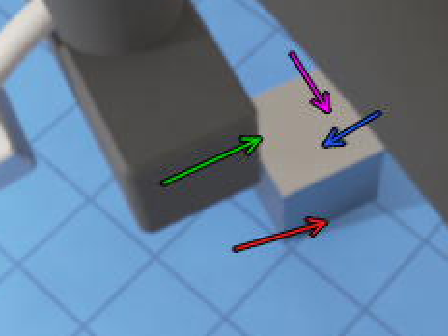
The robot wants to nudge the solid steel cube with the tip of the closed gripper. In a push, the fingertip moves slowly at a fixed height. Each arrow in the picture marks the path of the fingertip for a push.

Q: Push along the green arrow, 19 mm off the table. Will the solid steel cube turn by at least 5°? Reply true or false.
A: true
